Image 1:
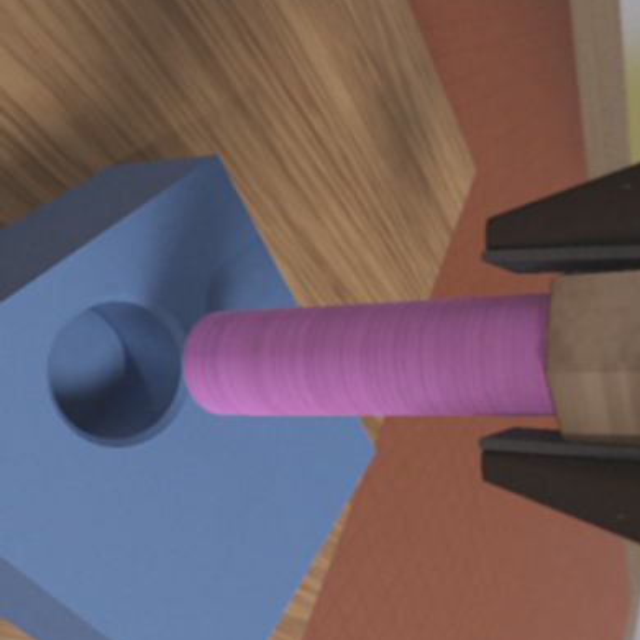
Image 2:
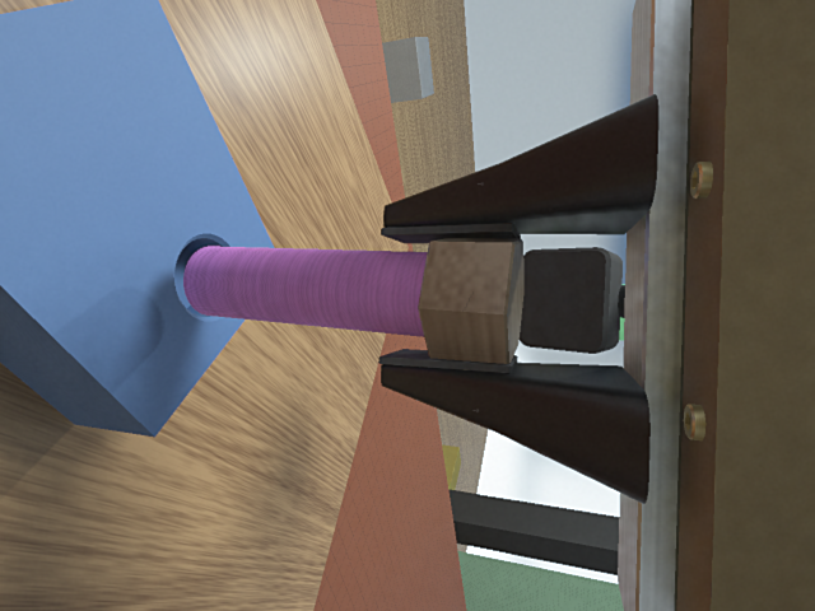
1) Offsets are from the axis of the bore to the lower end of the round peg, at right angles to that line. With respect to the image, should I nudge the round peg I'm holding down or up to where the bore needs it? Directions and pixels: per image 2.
up

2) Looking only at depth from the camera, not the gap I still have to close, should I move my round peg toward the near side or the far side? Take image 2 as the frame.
Toward the far side.

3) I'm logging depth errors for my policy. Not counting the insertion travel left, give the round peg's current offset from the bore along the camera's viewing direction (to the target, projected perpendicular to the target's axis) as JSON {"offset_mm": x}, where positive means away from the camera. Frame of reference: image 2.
{"offset_mm": -10.4}

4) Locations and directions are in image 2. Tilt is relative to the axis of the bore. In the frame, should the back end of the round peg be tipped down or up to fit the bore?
up

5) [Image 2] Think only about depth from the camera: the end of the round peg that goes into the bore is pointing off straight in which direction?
Away from the camera

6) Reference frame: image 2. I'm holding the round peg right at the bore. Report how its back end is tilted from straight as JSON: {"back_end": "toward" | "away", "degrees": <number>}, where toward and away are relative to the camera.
{"back_end": "toward", "degrees": 2}
